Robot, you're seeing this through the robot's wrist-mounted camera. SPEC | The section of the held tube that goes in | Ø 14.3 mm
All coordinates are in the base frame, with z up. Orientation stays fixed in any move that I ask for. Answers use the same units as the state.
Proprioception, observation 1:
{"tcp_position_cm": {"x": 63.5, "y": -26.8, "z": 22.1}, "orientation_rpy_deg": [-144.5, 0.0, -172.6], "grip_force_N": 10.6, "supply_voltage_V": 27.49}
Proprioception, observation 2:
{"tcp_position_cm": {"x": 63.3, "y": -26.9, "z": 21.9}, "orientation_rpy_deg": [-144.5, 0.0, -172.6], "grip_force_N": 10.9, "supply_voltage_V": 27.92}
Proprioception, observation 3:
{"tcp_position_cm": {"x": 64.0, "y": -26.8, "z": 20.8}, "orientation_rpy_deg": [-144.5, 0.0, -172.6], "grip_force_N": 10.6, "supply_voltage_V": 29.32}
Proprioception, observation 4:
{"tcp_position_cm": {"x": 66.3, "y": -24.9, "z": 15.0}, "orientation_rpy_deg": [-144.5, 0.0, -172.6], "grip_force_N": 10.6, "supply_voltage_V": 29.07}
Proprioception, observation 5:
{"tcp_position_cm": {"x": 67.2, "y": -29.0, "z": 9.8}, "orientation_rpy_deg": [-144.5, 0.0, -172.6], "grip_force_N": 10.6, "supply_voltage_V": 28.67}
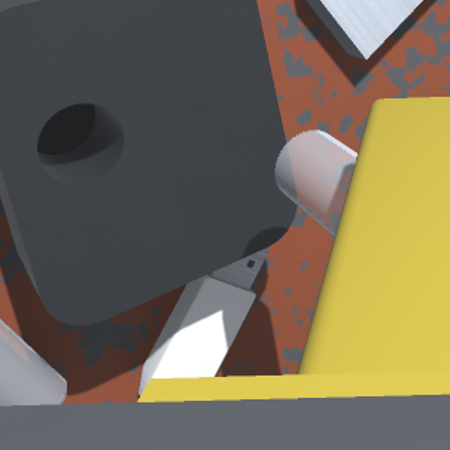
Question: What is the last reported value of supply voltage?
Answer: 28.67 V
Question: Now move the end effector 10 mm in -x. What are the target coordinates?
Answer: {"x": 66.2, "y": -29.0, "z": 9.8}
